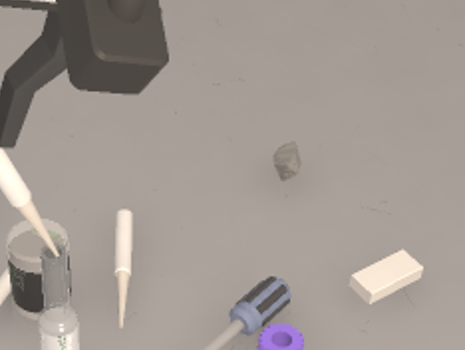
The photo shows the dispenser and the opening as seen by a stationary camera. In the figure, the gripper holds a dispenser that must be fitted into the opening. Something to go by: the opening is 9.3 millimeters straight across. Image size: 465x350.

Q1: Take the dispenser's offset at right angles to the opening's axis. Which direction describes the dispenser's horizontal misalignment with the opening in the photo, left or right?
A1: Right

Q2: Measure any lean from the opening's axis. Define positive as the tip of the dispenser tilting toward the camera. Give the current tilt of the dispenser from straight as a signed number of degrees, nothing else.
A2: -5

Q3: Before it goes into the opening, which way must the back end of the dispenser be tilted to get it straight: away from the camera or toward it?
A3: The back end must be tilted 5° away from the camera.

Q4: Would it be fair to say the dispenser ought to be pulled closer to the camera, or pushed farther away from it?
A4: pushed

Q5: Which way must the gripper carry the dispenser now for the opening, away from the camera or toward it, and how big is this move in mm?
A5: Away from the camera, 11.3 mm.

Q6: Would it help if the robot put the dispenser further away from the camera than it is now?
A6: Yes

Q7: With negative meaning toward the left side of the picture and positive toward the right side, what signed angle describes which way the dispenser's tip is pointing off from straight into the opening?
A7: +20°
